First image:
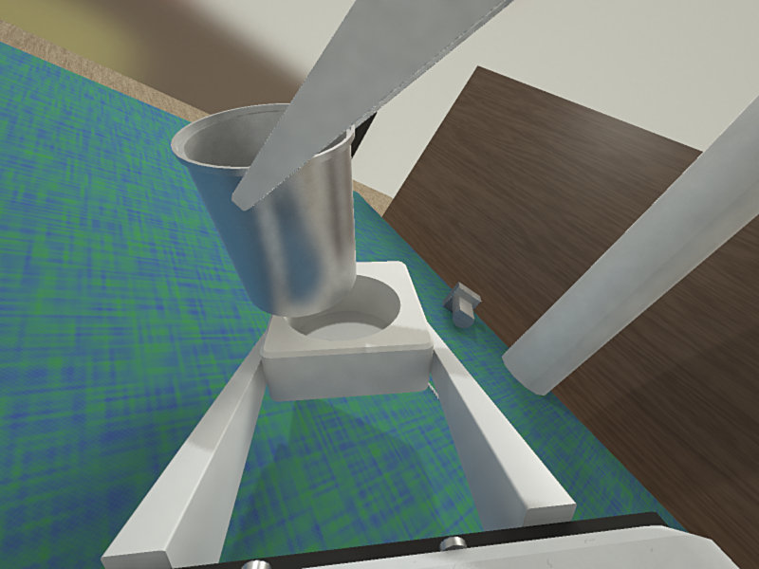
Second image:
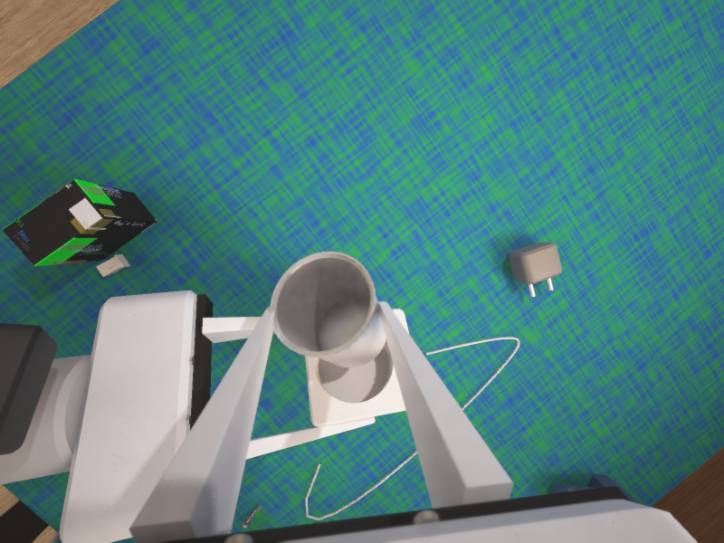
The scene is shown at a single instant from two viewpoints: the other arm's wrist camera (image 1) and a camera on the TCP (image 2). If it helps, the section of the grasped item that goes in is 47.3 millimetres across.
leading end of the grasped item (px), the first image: [302, 275]
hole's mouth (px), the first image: [342, 302]
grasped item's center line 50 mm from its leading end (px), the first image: [275, 163]
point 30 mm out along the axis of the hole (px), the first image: [339, 242]
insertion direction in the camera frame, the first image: [-0.02, 0.86, 0.51]
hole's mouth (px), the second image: [354, 360]
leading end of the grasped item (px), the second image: [351, 330]
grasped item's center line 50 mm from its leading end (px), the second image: [327, 306]
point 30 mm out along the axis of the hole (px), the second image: [353, 352]
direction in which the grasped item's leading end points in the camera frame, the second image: [0.22, 0.41, 0.88]
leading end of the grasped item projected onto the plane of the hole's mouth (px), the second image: [351, 335]
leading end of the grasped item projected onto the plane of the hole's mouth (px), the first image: [305, 302]
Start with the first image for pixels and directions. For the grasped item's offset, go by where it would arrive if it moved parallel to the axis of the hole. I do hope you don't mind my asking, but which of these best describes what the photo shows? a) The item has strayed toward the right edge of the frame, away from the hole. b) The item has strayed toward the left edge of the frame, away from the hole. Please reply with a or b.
b
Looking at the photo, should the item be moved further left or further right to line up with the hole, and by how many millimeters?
Further right, 16.8 mm
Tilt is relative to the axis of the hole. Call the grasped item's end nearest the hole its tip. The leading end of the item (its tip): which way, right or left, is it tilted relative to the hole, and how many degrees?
Right, 4°
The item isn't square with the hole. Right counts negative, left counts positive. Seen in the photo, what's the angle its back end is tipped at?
4°
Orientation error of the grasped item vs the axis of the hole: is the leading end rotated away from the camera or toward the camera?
away
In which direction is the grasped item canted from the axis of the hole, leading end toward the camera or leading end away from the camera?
away
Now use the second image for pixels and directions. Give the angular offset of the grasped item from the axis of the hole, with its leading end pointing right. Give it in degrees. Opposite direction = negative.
14
